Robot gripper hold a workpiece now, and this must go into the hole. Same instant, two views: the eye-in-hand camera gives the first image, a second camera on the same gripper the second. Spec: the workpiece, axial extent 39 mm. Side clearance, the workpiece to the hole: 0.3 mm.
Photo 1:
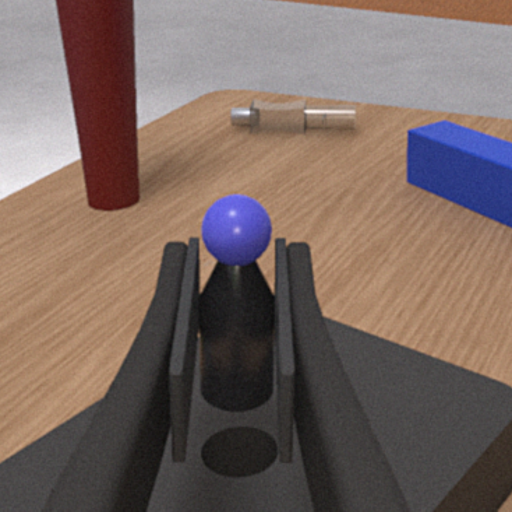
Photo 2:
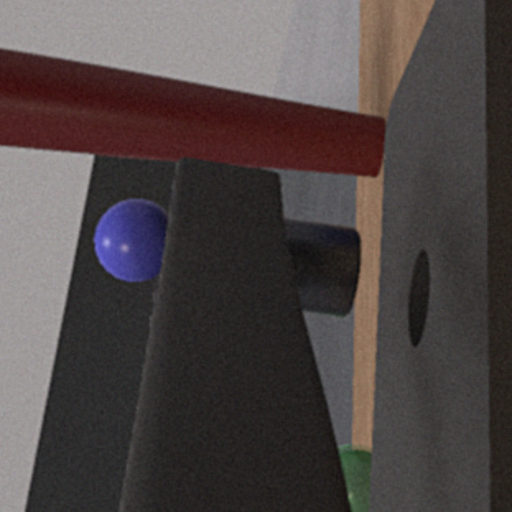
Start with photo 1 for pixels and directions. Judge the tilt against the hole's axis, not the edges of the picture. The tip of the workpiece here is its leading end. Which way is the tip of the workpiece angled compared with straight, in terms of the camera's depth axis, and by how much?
Away from the camera, 2°
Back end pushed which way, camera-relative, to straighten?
Away from the camera.
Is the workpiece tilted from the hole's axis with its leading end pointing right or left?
left
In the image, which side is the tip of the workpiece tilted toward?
Left
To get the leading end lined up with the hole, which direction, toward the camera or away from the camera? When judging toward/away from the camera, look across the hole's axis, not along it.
toward
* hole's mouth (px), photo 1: (239, 451)
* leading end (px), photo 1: (236, 390)
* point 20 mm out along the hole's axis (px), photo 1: (234, 356)
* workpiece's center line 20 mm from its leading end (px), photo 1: (236, 295)
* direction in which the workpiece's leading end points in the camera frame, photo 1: [-0.01, 0.94, 0.35]
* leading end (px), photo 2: (351, 272)
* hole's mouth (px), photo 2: (418, 297)
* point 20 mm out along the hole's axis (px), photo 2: (283, 280)
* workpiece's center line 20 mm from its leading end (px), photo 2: (221, 252)
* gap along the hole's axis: 9.6 mm
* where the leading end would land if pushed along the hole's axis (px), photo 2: (414, 280)
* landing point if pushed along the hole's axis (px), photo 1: (239, 434)
